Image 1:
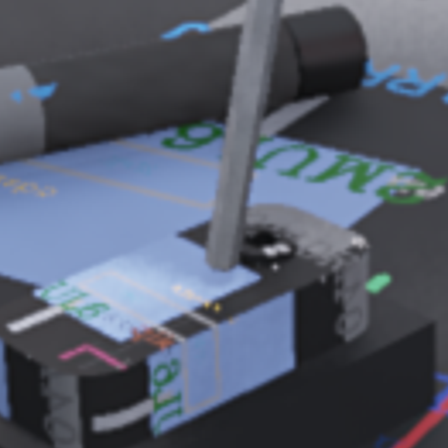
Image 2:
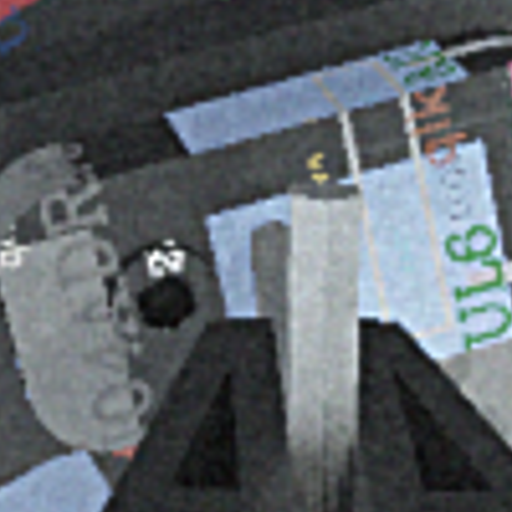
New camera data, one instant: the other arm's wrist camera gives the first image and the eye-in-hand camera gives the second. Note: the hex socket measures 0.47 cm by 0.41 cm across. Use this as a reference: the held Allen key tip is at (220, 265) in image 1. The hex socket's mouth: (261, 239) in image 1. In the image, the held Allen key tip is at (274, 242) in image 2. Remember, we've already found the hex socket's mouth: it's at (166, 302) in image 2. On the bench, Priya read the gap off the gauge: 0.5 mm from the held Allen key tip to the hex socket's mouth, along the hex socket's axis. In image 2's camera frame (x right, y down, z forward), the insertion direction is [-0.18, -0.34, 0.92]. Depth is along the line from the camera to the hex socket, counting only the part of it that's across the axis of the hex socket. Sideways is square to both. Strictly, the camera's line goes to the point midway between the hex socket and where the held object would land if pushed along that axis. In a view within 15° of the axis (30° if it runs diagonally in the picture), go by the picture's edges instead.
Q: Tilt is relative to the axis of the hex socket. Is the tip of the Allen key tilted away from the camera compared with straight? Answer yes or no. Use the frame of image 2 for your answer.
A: yes
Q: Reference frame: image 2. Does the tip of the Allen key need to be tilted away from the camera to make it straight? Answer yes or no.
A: no
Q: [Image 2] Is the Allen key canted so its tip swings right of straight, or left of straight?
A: Right
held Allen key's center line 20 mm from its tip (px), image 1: (248, 102)
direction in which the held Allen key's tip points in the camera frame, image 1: [-0.17, 0.93, 0.31]
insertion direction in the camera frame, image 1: [0.02, 0.93, 0.36]
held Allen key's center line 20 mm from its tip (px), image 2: (286, 333)
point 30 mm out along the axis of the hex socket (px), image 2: (257, 480)
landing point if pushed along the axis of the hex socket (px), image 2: (272, 240)
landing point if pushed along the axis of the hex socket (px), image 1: (220, 269)
